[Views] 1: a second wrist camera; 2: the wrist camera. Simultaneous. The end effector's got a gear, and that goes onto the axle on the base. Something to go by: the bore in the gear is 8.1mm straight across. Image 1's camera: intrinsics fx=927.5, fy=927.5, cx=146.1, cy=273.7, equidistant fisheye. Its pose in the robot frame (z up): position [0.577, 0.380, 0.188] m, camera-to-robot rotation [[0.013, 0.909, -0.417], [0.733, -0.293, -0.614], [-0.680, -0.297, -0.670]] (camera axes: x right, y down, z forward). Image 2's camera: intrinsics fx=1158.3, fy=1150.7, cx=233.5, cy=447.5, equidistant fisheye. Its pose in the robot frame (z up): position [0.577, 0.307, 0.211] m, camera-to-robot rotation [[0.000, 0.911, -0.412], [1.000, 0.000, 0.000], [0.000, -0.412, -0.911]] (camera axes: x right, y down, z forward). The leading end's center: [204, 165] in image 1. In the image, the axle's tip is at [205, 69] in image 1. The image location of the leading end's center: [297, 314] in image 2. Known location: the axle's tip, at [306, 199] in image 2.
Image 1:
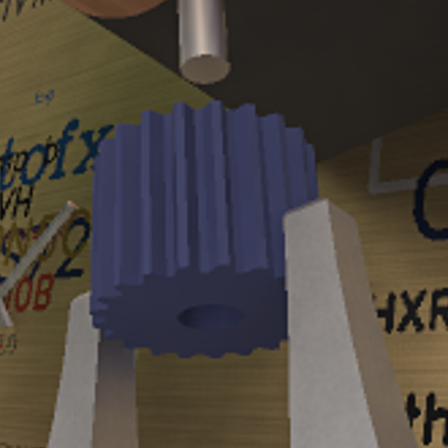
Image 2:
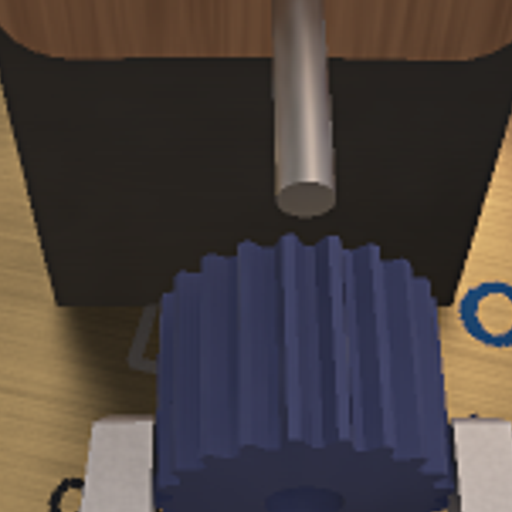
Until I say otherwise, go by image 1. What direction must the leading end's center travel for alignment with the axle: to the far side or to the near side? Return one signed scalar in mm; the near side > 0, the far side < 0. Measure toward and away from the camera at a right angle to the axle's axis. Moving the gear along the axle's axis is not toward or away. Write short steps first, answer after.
Image 1: leading end at [204, 165], axle at [205, 69]
Image 2: leading end at [297, 314], axle at [306, 199]
Let g be the gap along the axis, d the offset away from image 1's camera, and s the offset to the right in image 1
s ≈ -0.8 mm
In image 1 it looks 12.8 mm out along the axis: 0.8 g + 0.6 d = 12.8
In image 2 it looks -1.4 mm across the axis (right is positive): -0.68 d + 0.74 s = -1.4
Solving: g = 15.1 mm, d = 1.2 mm
=> 1.2
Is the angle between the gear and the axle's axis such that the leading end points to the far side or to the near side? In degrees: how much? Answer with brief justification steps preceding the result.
If it were straight, the gear would be seen about 59° from end-on
It's seen about 58° from end-on
Its tail end leans 59 - 58 = 1° to the near side, so its leading end points to the far side
=> 1° to the far side
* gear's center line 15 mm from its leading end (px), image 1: [208, 266]
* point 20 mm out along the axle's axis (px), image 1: [212, 191]
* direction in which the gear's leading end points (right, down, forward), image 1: [-0.01, -0.90, 0.43]
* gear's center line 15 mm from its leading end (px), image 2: [302, 439]
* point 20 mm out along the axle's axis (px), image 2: [312, 351]
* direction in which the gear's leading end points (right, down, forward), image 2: [0.00, -0.91, 0.43]
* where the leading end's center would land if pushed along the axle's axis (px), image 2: [294, 201]
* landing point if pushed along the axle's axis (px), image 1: [199, 74]
